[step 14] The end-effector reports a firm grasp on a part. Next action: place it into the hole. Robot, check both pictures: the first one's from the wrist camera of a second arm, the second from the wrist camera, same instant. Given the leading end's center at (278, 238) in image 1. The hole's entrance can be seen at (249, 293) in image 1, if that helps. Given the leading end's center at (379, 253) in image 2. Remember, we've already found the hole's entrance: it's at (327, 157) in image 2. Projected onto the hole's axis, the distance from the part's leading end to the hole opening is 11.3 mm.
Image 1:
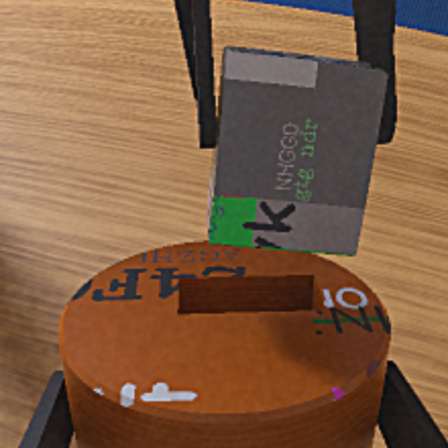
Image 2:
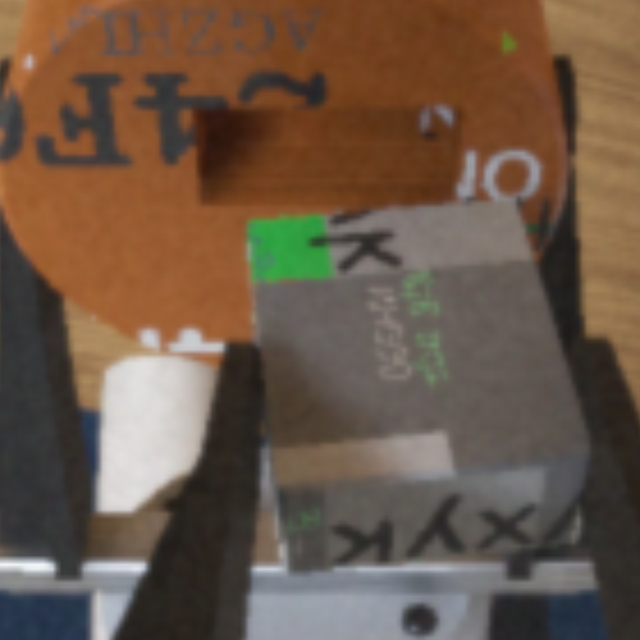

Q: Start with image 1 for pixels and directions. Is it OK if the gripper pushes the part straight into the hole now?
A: Not yet. Swing the part's tail end 6° left and 4° to the near side, pivoting on its leading end. Shift the part 4.8 mm left and 0.9 mm to the far side. Then guide it straight in.
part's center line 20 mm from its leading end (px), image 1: (294, 122)
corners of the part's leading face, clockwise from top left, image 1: (209, 222), (338, 233), (352, 256), (211, 244)
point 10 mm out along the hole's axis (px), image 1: (250, 242)
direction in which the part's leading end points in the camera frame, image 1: [-0.09, 0.87, 0.48]
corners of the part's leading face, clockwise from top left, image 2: (251, 221), (507, 199), (499, 283), (256, 305)
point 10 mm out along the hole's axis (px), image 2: (328, 232)
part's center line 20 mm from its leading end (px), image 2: (413, 417)
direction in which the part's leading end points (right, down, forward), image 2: [-0.13, -0.67, 0.73]
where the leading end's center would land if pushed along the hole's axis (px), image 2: (376, 168)
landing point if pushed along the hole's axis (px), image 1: (276, 296)
